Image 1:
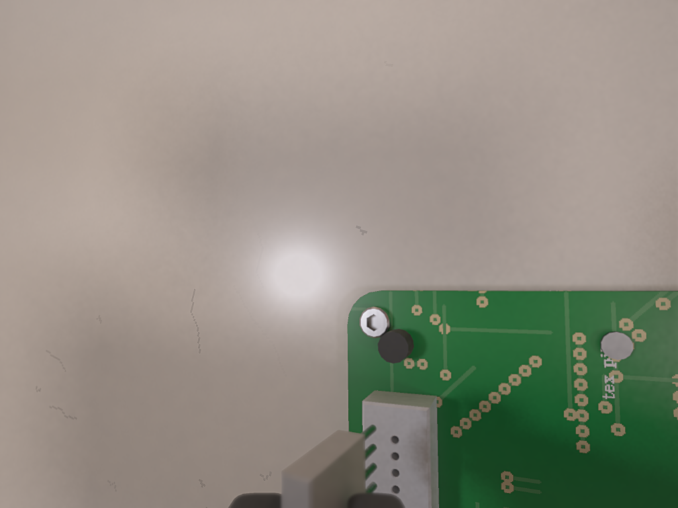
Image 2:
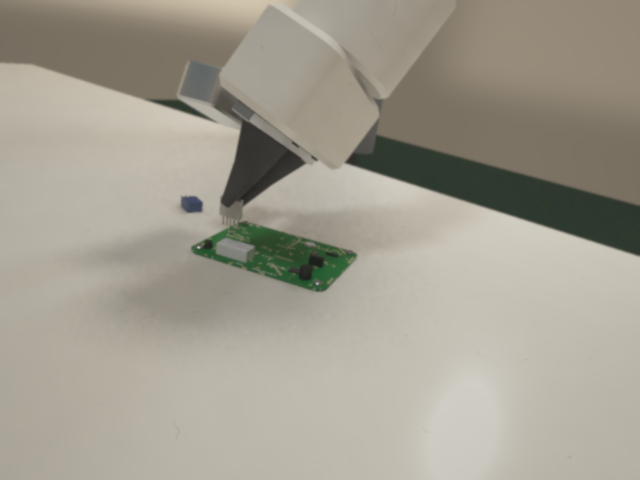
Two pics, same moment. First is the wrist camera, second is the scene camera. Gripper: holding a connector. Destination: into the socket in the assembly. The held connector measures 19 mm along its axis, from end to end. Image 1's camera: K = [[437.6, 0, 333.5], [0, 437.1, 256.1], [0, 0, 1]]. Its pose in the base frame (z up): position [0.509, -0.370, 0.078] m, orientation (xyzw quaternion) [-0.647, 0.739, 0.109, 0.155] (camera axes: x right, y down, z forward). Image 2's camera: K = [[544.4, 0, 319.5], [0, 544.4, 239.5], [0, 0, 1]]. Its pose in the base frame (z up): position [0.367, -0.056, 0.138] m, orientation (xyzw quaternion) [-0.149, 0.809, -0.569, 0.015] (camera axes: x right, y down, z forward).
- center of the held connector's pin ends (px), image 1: (373, 466)
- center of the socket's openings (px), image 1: (395, 473)
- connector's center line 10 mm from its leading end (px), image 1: (339, 502)
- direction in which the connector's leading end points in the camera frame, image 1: [0.47, 0.01, 0.88]
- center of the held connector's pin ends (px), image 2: (230, 226)
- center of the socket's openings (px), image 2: (236, 244)
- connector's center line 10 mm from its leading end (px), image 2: (230, 211)
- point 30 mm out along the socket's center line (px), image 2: (240, 197)
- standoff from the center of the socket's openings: 10.4 mm
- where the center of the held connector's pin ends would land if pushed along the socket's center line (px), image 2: (228, 242)
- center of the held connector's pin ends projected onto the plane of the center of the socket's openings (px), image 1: (392, 439)

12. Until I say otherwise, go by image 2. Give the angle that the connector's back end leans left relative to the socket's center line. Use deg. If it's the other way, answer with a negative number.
2

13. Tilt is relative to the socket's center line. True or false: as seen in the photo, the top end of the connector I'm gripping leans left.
True

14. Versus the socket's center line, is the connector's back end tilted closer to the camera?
yes

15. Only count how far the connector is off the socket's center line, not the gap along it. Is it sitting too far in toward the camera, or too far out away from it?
Too far out away from it

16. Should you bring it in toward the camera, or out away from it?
In toward the camera
